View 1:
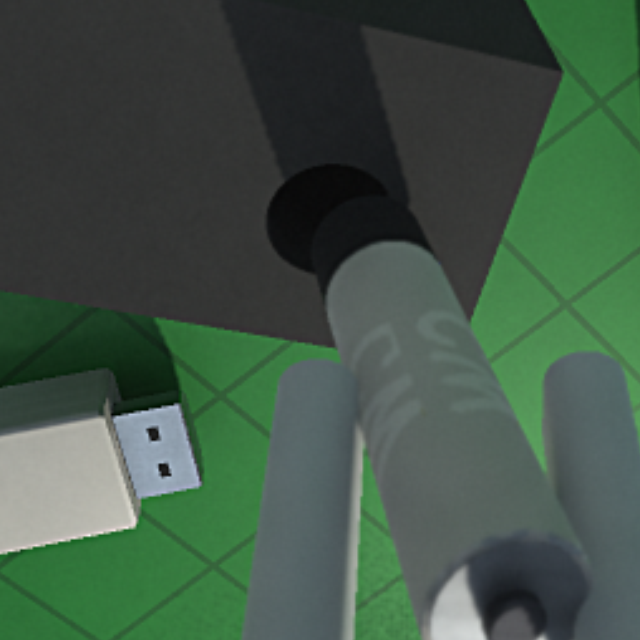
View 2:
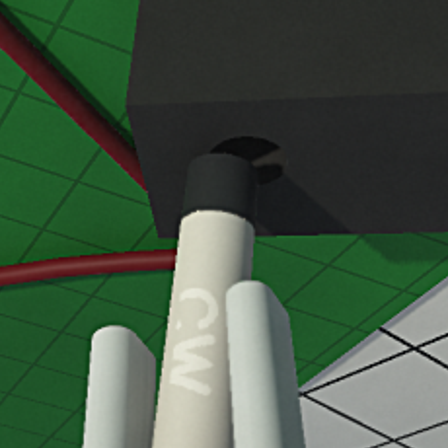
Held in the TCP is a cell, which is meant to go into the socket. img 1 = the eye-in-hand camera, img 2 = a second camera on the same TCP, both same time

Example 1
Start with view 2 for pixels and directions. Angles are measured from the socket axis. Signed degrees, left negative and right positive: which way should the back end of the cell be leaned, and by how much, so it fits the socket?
+4°
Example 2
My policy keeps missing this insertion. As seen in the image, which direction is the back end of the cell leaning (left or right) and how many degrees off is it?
Left, 4 degrees
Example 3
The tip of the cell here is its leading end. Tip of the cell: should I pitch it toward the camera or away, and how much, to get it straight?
Away, 7°
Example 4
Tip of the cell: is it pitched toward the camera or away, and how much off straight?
Toward, 7°
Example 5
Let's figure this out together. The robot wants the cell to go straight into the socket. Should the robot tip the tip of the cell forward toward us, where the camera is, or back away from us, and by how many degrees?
Back away from us, 7 degrees.
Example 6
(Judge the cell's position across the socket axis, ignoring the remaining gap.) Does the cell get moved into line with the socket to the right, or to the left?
right
